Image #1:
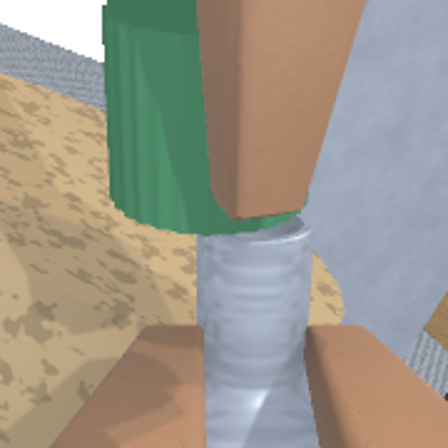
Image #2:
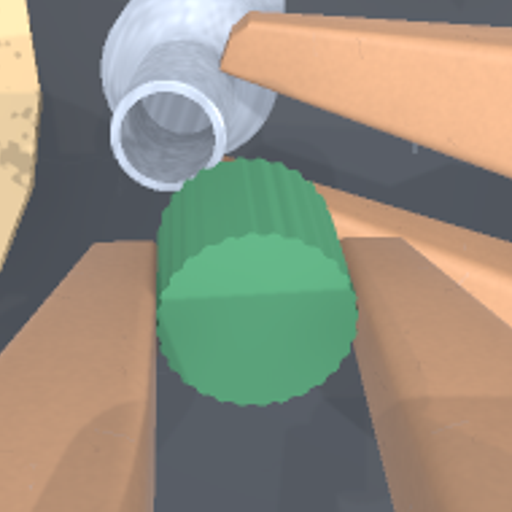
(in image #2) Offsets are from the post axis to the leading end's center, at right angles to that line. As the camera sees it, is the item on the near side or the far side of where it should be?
the far side
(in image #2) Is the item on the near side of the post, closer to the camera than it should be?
No
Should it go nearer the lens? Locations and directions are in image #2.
Yes
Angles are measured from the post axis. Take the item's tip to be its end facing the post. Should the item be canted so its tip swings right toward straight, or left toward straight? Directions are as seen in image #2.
Right
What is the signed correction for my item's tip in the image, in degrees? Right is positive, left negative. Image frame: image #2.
7°
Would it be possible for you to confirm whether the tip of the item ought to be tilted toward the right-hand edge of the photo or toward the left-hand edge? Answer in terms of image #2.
It ought to be tilted toward the right-hand edge.
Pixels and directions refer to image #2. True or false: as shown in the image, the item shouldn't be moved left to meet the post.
False
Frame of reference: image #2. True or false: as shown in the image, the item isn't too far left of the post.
True
